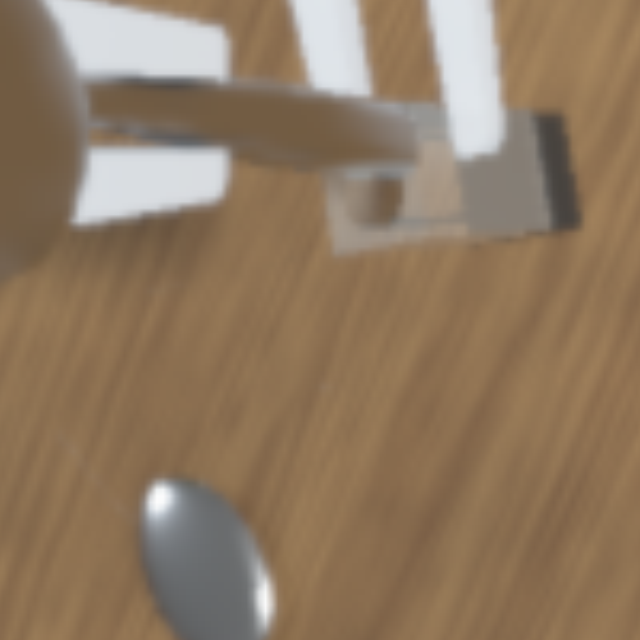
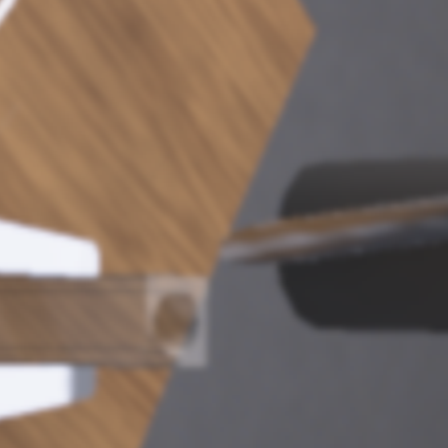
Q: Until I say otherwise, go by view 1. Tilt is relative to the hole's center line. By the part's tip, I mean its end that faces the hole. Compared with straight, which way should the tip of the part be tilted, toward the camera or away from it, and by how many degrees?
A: Toward the camera, 6.4°
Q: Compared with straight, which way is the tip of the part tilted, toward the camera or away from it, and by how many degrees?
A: Away from the camera, 6.4°
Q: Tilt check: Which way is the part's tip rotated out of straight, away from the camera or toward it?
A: The tip is rotated 6.4° away from the camera.
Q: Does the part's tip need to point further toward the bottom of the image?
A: No
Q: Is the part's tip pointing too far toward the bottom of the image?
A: Yes
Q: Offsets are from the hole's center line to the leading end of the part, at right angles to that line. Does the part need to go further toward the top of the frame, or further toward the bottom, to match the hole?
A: Further toward the bottom
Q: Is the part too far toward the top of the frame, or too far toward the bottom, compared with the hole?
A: Too far toward the top
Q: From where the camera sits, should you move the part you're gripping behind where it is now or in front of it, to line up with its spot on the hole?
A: Behind
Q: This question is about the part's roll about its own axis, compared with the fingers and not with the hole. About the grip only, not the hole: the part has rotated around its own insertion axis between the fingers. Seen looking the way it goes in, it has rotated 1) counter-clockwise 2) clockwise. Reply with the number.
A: 1
